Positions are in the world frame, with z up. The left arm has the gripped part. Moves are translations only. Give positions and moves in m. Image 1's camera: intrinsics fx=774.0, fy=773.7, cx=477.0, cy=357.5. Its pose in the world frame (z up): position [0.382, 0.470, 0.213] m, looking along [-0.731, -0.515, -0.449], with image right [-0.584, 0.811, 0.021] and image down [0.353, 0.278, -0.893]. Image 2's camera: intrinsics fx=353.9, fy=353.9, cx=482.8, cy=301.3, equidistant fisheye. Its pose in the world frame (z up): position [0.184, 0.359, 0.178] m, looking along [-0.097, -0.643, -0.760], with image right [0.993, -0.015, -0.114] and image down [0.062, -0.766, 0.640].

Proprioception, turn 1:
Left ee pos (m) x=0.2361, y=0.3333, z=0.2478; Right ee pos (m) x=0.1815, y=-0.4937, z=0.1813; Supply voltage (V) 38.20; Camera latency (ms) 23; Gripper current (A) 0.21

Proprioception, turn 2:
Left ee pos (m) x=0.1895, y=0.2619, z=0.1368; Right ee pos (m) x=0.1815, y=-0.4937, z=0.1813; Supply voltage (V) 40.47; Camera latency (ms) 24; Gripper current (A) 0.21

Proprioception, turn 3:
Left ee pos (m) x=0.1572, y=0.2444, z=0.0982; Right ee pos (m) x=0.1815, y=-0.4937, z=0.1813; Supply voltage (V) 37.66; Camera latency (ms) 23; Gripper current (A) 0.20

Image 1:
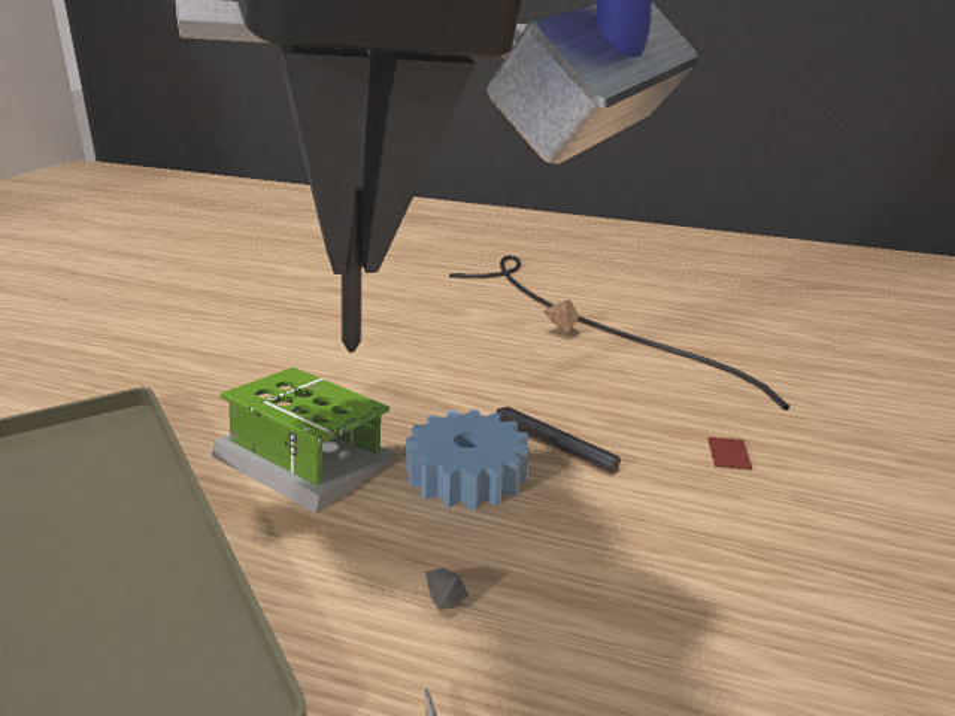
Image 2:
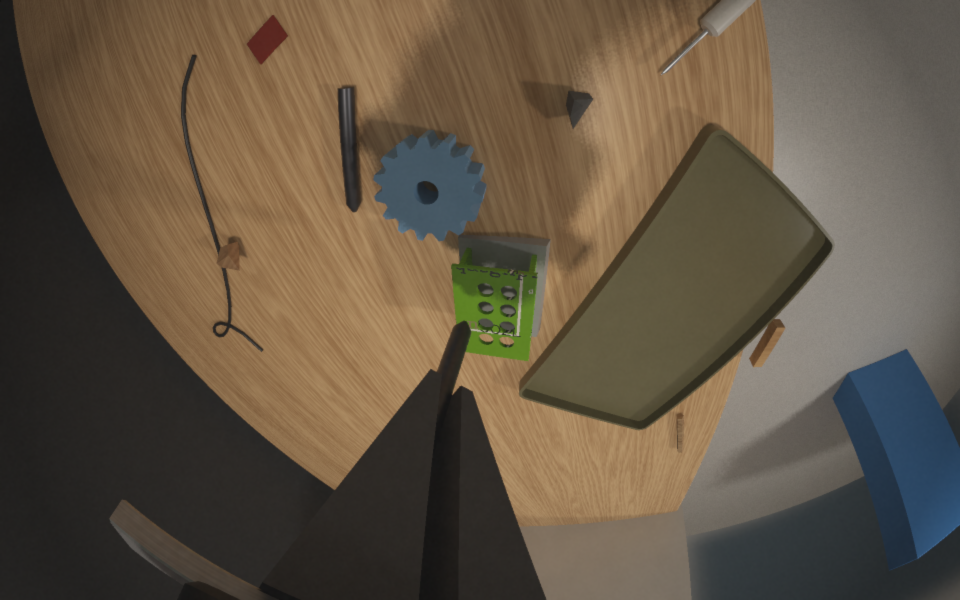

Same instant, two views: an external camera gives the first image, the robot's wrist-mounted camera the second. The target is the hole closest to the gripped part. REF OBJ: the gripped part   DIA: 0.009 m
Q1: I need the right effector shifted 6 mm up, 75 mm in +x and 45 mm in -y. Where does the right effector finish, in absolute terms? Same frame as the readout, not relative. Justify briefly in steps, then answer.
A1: Now at x=0.1815, y=-0.4937, z=0.1813
Move by x=0.0750, y=-0.0450, z=0.0060
x: 0.1815 + 0.0750 = 0.2565
y: -0.4937 - 0.0450 = -0.5387
z: 0.1813 + 0.0060 = 0.1873
So: x=0.2565, y=-0.5387, z=0.1873
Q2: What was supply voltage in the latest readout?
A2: 37.66 V
